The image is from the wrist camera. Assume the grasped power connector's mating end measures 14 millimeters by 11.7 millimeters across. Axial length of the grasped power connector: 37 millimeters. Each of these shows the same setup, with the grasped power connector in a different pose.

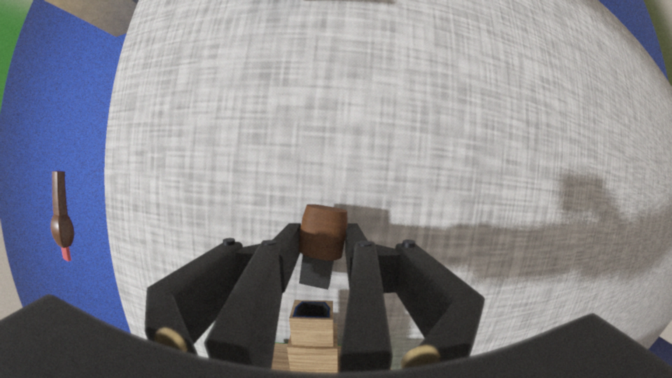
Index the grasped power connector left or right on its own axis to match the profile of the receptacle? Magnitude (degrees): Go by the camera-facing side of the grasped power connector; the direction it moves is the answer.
7° right
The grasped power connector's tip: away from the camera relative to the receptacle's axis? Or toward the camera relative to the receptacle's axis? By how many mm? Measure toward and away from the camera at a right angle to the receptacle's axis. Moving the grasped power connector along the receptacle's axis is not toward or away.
10.4 mm away
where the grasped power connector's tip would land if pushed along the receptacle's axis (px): (316, 298)
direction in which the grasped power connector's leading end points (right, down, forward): [-0.15, 0.99, 0.06]

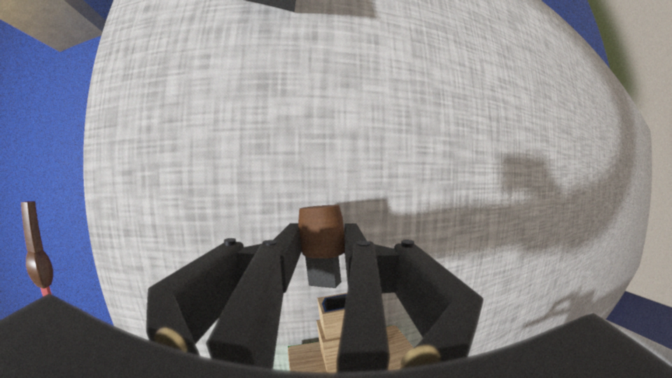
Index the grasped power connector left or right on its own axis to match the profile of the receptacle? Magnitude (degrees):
35° right
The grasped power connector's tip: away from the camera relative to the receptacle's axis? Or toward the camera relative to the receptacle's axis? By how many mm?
0.2 mm toward
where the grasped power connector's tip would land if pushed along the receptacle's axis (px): (329, 303)
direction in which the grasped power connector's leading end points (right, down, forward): [0.10, 1.00, 0.01]

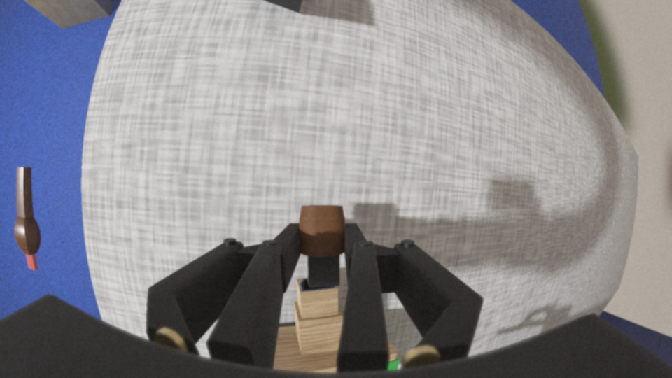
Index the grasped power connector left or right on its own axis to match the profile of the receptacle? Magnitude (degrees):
4° right
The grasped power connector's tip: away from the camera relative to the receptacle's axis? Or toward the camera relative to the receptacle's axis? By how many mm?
10.9 mm toward
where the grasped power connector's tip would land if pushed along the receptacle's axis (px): (322, 293)
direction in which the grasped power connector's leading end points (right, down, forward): [0.00, 1.00, -0.04]

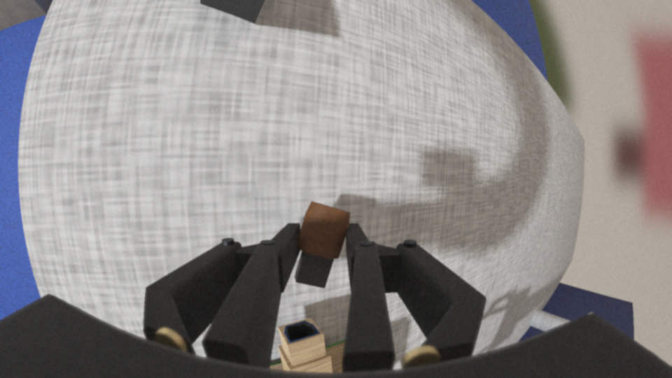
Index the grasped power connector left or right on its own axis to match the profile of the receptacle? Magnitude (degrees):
15° right
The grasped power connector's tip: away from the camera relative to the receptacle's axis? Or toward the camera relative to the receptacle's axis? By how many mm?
2.0 mm away
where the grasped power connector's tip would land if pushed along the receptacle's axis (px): (313, 326)
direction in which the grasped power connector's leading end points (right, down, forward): [-0.29, 0.96, -0.05]

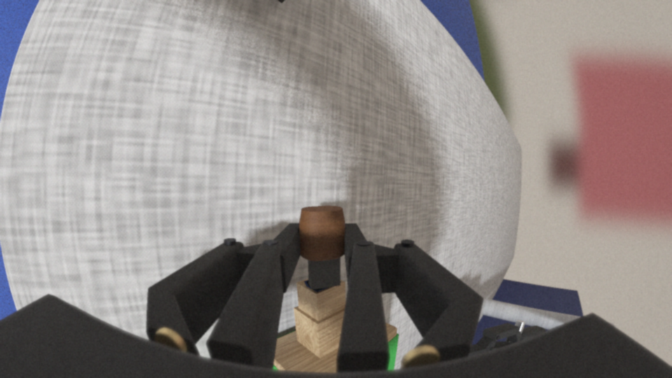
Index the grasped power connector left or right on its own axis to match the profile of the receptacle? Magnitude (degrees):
25° right
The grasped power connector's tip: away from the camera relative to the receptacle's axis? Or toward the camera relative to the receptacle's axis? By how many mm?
6.6 mm toward
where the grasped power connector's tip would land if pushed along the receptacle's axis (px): (323, 288)
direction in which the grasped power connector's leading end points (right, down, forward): [0.00, 0.99, 0.11]

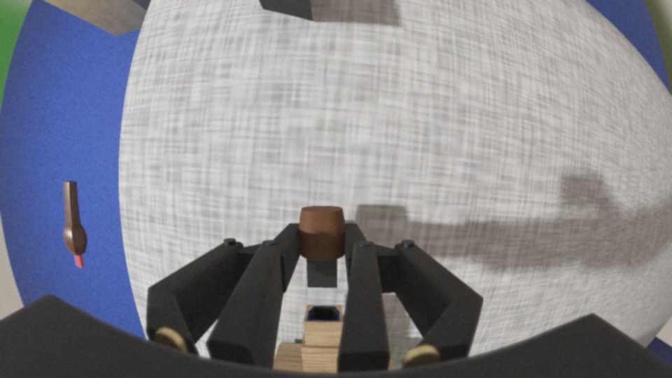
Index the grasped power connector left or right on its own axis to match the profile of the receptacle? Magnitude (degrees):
0°
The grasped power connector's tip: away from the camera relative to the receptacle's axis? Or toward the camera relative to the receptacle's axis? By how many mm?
0.0 mm
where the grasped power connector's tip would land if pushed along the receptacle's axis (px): (323, 313)
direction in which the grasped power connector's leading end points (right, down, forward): [0.00, 0.99, 0.11]

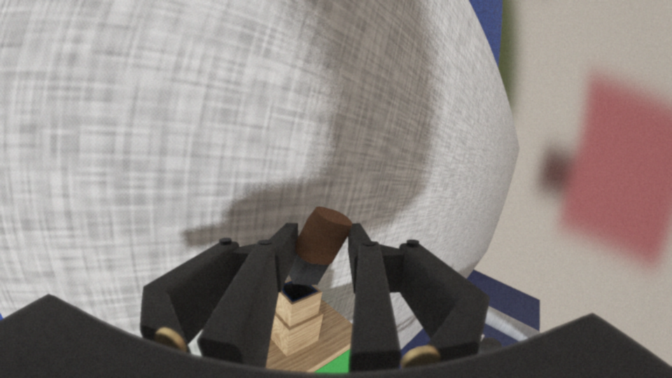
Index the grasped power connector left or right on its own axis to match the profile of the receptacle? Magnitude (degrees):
15° right
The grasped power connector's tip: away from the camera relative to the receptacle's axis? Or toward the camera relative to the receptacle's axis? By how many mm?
1.8 mm away
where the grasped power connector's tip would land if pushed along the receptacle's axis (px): (299, 287)
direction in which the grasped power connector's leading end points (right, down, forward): [-0.45, 0.86, 0.23]
